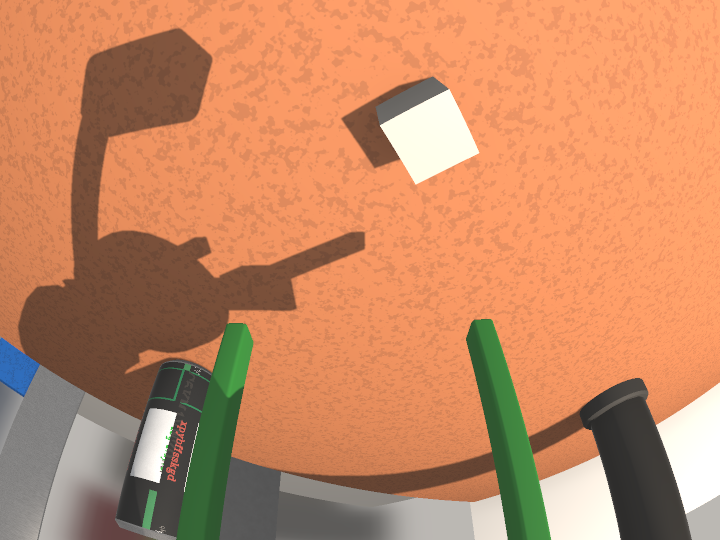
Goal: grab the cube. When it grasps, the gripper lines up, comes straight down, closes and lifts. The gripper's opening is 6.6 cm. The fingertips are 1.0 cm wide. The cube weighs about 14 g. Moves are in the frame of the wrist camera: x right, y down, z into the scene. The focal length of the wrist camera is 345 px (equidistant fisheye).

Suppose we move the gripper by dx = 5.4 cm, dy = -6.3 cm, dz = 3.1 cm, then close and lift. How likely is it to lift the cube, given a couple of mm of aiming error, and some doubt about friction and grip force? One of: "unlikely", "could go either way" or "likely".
unlikely

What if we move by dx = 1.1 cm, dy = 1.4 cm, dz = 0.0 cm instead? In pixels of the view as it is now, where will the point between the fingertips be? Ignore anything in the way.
(396, 375)

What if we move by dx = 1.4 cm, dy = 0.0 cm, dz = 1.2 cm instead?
(401, 325)

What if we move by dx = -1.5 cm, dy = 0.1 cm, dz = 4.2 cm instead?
(323, 316)

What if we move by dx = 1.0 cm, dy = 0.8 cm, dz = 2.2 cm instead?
(387, 341)

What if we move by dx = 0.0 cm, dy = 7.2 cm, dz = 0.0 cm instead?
(359, 521)

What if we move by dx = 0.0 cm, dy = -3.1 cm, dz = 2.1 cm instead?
(359, 232)

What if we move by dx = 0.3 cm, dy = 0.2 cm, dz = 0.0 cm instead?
(369, 338)
